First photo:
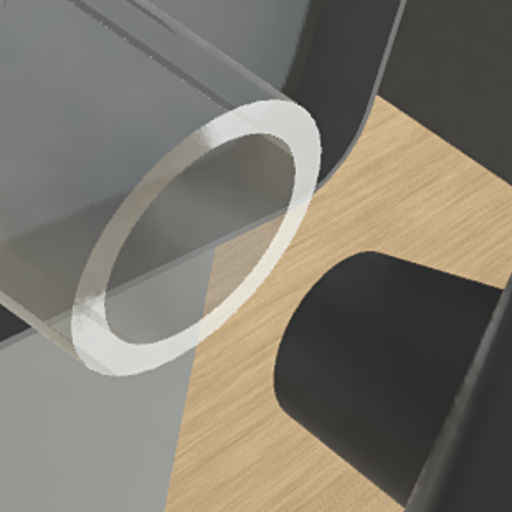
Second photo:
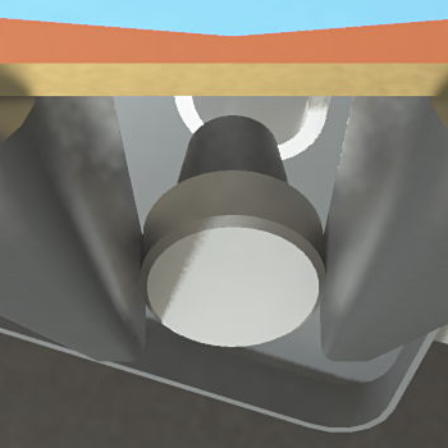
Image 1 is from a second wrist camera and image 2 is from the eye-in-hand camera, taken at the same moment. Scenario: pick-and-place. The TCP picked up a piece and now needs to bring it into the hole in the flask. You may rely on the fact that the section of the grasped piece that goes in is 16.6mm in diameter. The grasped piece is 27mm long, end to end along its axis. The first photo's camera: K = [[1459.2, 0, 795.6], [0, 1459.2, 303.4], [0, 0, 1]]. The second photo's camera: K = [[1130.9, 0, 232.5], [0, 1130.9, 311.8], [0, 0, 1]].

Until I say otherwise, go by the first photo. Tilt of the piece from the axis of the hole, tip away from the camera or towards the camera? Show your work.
If it were straight, the piece would be seen about 69° from end-on
It's seen about 59° from end-on
Its rear end leans 69 - 59 = 10° towards the camera, so its tip points away from the camera
So: away

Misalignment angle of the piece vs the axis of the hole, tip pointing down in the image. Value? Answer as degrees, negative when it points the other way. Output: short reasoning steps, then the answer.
Tip at (339, 335)
10 mm back along its center line: (458, 397)
If it were straight, that would be at (455, 417)
The difference has a component of 18.2 px up in the image
At about 15.17 px/mm, that's 18.2 / 15.17 = 1.2 mm
Its rear end leans asin(1.2 / 10) = 7° that way, so its tip points down in the image
So: 7
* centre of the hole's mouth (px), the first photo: (205, 240)
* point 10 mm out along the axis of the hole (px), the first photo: (317, 319)
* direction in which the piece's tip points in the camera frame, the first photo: [-0.87, -0.41, 0.27]
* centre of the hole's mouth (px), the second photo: (249, 101)
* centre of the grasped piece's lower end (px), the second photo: (232, 151)
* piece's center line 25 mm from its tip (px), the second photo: (232, 279)
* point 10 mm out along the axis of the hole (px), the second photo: (235, 143)
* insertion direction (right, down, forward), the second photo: [0.21, -0.71, 0.67]
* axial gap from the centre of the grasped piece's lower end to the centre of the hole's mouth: 12.0 mm
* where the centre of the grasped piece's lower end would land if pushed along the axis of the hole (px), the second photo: (249, 101)
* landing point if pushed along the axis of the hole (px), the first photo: (205, 240)
